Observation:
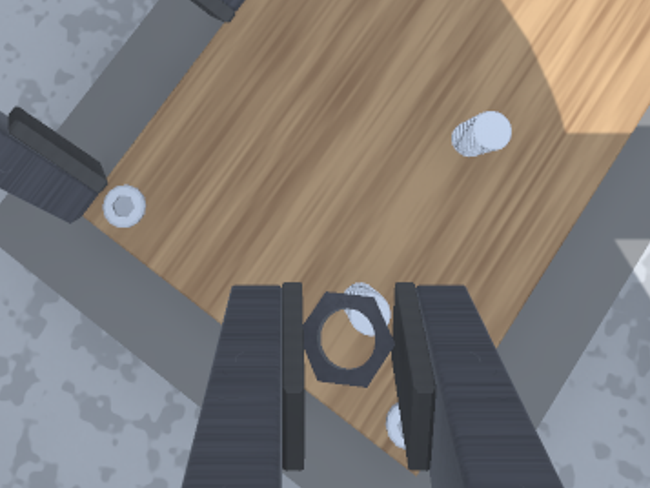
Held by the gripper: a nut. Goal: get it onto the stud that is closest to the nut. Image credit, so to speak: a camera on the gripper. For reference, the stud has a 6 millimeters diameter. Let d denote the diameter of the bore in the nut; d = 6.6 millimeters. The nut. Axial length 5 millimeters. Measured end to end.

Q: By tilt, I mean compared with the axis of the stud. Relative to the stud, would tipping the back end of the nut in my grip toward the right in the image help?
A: Yes
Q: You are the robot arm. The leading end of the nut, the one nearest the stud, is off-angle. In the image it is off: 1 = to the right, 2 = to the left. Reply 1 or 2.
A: 1
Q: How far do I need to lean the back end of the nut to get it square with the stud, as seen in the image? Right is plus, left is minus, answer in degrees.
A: 7°
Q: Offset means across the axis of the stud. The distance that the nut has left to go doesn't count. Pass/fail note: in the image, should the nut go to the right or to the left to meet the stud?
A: To the right
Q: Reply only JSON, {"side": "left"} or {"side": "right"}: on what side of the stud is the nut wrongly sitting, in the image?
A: {"side": "left"}
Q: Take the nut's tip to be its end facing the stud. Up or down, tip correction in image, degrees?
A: Up 7°
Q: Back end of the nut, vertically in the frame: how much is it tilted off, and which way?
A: 7°, up
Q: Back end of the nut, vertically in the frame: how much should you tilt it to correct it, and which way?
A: 7°, down
